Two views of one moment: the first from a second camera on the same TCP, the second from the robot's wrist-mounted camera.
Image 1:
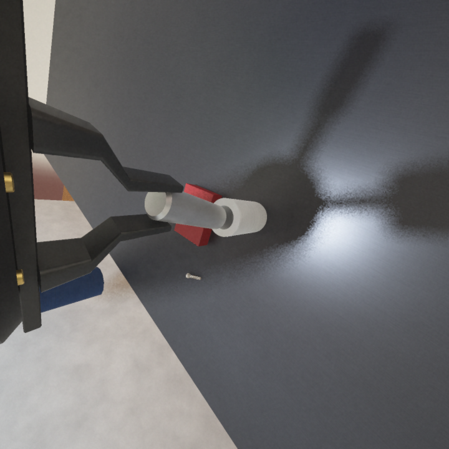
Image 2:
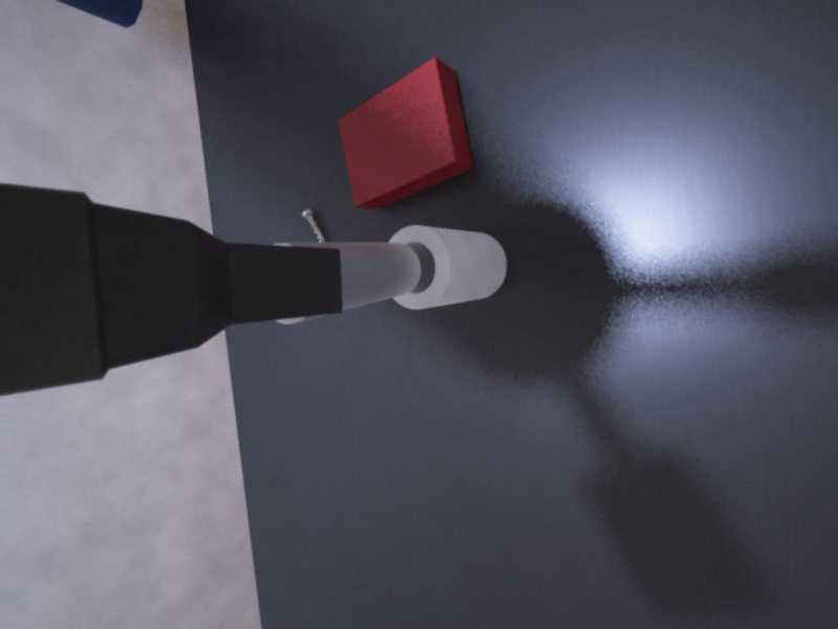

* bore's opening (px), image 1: (223, 217)
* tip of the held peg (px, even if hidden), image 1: (216, 217)
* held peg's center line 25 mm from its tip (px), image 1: (199, 212)
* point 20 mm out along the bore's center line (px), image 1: (208, 217)
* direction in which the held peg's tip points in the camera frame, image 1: [0.48, 0.13, 0.87]
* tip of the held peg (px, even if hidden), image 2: (399, 269)
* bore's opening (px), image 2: (413, 268)
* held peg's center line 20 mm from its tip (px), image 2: (373, 272)
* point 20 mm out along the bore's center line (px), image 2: (382, 268)
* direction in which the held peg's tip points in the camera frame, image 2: [0.41, -0.16, 0.90]
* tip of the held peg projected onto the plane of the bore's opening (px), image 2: (414, 268)
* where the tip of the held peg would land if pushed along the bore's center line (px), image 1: (223, 217)
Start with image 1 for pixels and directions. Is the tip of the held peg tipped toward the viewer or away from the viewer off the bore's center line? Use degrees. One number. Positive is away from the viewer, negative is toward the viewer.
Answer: 8
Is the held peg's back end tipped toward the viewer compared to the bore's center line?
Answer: yes
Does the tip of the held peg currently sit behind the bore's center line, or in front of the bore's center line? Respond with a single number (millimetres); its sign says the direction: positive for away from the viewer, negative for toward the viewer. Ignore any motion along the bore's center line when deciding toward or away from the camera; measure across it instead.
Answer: -0.3
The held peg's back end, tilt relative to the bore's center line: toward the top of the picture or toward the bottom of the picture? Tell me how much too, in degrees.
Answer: 8 deg up
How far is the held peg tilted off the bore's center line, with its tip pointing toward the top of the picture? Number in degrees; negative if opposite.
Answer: -8
